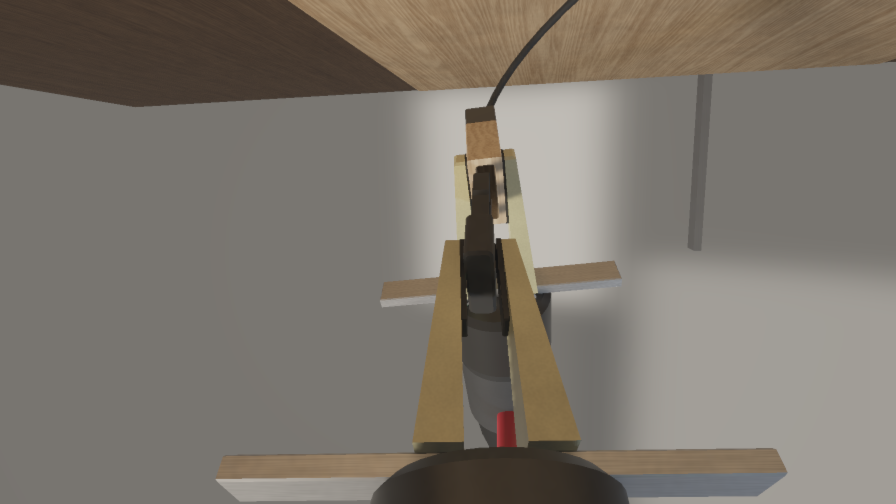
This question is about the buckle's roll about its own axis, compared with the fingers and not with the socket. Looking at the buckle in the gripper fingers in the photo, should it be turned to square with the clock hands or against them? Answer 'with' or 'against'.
with

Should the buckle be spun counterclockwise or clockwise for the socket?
Counterclockwise

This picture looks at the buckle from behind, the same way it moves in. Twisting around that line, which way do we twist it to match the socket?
Counterclockwise.

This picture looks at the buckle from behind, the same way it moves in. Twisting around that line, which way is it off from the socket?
Clockwise.

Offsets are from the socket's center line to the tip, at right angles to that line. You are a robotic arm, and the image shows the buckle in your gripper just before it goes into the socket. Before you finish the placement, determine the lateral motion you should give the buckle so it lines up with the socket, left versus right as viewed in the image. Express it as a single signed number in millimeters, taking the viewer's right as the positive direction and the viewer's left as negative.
+2.0 mm

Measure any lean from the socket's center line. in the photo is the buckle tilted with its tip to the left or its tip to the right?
right
